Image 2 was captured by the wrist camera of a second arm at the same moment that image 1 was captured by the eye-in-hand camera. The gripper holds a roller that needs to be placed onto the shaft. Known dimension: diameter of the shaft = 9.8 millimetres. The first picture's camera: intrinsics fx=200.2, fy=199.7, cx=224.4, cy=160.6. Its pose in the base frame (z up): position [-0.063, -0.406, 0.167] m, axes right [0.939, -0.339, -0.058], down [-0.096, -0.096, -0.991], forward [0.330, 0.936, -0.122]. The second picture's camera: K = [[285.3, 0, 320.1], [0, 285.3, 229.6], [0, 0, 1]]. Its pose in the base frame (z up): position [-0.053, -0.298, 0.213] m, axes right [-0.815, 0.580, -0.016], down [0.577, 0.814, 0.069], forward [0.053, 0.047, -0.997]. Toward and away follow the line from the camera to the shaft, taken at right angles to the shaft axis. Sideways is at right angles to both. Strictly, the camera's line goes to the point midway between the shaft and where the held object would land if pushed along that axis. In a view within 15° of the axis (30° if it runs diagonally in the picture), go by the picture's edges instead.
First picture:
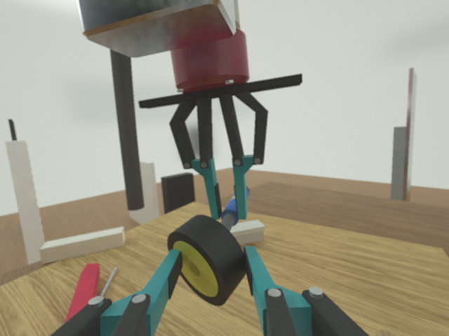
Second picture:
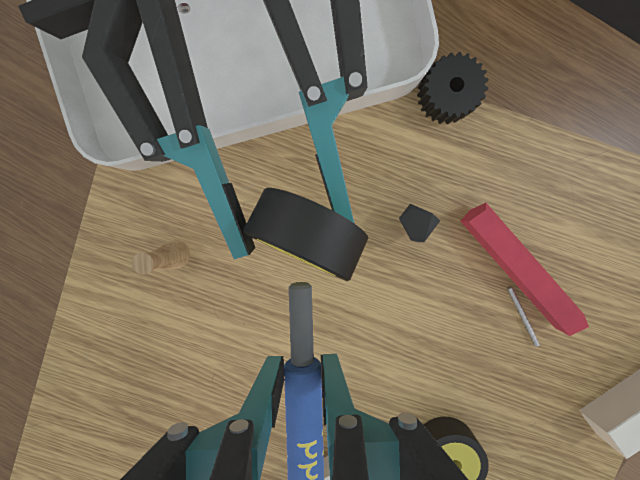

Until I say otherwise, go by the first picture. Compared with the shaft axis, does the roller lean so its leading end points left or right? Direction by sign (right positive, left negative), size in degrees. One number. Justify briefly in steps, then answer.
Leading end at (215, 247)
10 mm back along its center line: (204, 257)
If it were straight, that would be at (210, 256)
The difference has a component of 5.0 px left
At about 1.7 px/mm, that's 5.0 / 1.7 = 2.9 mm
Its back end leans asin(2.9 / 10) = 17° that way, so its leading end points right
Answer: +17

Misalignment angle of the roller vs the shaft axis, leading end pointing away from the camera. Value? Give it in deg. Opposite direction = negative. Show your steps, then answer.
Leading end at (215, 247)
10 mm back along its center line: (204, 257)
If it were straight, that would be at (210, 256)
The difference has a component of 5.5 px away from the camera
At about 1.43 px/mm, that's 5.5 / 1.43 = 3.8 mm
Its back end leans asin(3.8 / 10) = 22° that way, so its leading end points toward the camera
Answer: -22
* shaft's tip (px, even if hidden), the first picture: (218, 239)
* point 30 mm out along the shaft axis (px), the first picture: (204, 268)
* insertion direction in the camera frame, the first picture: [0.24, -0.15, 0.96]
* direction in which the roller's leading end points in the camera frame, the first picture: [0.62, -0.34, 0.70]
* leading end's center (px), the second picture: (296, 257)
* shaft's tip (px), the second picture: (300, 283)
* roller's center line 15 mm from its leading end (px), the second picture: (311, 225)
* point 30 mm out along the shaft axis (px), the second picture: (297, 212)
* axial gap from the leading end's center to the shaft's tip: 11.2 mm
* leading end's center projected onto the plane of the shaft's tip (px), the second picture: (296, 284)
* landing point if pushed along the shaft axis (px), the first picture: (220, 237)
